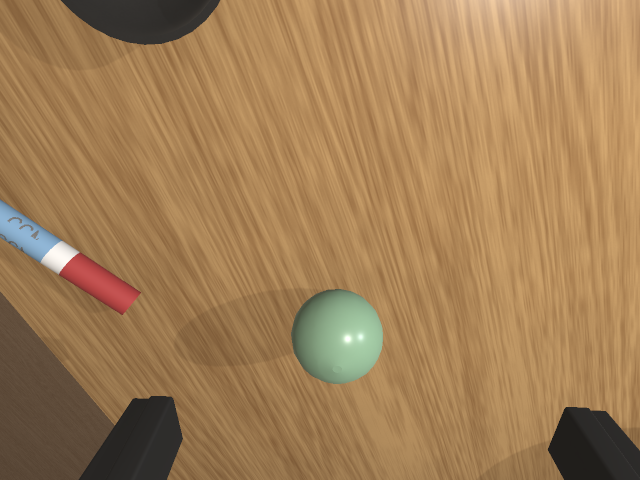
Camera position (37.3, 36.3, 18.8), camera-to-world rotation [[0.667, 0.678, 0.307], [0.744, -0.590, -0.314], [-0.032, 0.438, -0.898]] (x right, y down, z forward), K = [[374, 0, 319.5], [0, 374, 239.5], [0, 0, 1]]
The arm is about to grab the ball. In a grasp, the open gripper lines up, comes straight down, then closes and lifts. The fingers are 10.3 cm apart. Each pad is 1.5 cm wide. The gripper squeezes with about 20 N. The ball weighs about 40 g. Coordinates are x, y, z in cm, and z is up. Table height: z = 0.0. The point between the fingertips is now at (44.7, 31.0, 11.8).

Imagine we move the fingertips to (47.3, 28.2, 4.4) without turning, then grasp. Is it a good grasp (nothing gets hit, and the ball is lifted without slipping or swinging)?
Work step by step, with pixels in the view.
Open fingertips: (239, 343) and (447, 348)
Their height above the table: 4.4 cm
Way in: clear.
The fingers overlap it by 0.6 cm from their tips.
They meet a corner or a slope.
That's too steep for friction to hold.
Answer: No.
